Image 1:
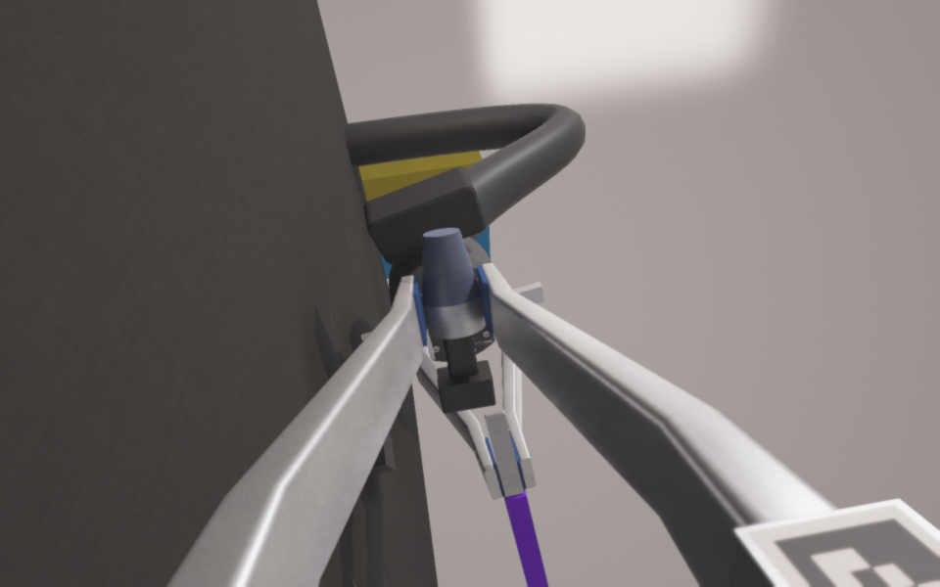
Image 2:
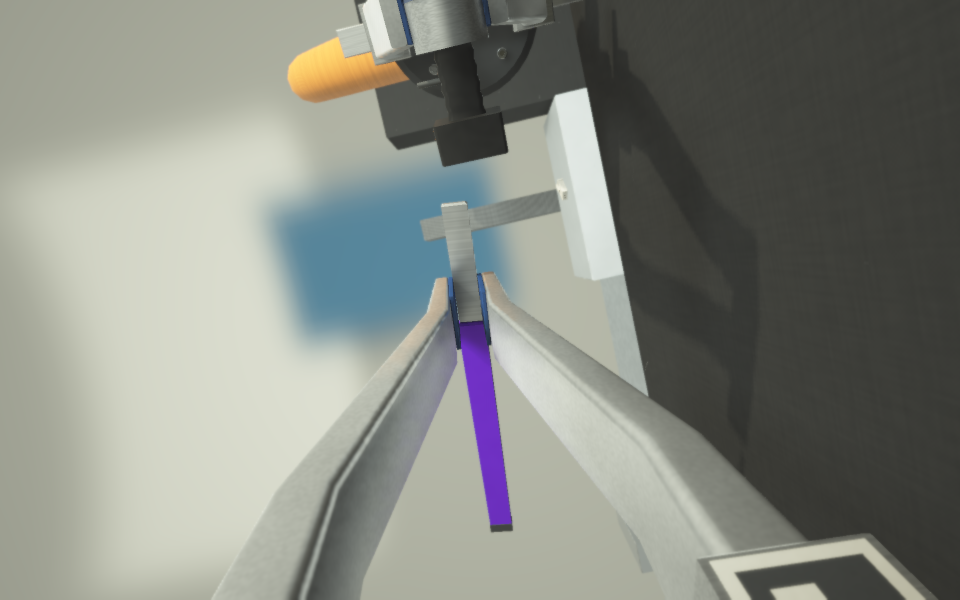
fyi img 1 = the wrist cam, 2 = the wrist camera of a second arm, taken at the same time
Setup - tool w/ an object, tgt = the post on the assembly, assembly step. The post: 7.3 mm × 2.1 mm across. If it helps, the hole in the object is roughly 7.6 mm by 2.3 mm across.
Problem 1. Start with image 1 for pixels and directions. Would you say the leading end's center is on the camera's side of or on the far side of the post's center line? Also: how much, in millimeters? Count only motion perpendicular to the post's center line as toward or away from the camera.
camera's side, 4 mm
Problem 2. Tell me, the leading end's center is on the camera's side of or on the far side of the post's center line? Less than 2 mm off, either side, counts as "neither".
camera's side
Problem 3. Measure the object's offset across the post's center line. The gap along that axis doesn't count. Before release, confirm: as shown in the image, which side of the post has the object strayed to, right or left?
Left
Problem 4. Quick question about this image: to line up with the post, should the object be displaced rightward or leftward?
It should be displaced rightward.
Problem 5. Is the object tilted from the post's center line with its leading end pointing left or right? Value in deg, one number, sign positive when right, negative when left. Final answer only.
-5
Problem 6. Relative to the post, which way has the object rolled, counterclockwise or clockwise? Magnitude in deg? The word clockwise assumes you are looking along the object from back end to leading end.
counterclockwise, 1°
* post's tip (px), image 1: (494, 413)
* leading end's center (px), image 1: (468, 399)
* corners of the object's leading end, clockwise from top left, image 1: (441, 393), (491, 385), (496, 405), (442, 414)
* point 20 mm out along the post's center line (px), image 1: (482, 366)
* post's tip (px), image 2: (453, 202)
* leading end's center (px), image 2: (475, 155)
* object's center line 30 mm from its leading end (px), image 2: (449, 33)
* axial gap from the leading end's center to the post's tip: 11 mm
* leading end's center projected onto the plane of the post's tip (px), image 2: (480, 195)
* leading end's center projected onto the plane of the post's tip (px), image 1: (475, 425)
